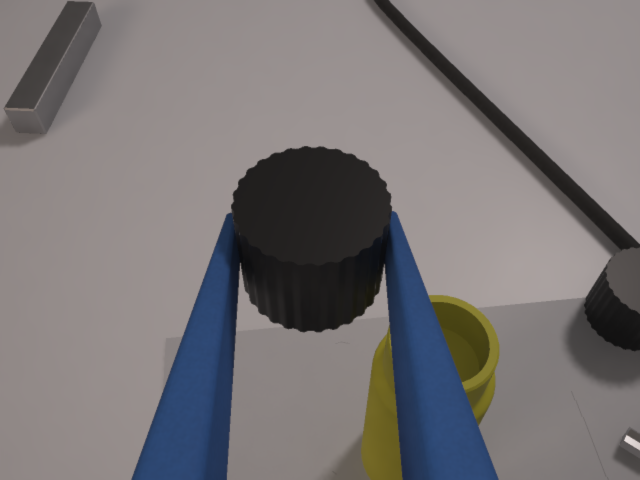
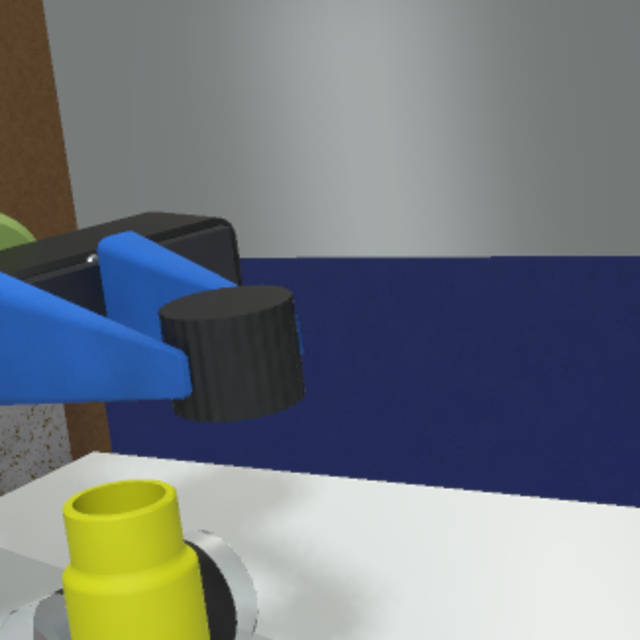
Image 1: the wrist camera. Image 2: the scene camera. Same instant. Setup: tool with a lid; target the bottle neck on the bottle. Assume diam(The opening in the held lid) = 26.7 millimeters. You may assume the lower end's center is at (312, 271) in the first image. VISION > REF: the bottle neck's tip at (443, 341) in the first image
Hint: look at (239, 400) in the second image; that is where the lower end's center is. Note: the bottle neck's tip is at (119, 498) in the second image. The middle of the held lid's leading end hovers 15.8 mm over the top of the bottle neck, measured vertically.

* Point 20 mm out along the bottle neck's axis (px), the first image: (457, 294)
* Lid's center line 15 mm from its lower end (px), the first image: (312, 228)
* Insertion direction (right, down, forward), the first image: [0.01, 0.61, 0.79]
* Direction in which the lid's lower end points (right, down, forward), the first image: [0.00, 0.63, 0.78]
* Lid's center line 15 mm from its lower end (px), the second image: (230, 337)
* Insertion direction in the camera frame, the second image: [0.15, 0.98, 0.12]
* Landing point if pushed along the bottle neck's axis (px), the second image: (248, 467)
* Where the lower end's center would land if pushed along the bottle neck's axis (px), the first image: (313, 309)
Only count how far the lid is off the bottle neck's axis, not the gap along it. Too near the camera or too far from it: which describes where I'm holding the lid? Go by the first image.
Too far from it.
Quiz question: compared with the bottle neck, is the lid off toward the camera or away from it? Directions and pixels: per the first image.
Away from it
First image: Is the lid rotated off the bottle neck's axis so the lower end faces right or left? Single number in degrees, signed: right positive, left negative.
-0.5
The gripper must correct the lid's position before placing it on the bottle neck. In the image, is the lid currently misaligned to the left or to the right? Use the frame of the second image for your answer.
To the right
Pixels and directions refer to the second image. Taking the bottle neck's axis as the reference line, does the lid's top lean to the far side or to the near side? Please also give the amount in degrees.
1.3° to the near side
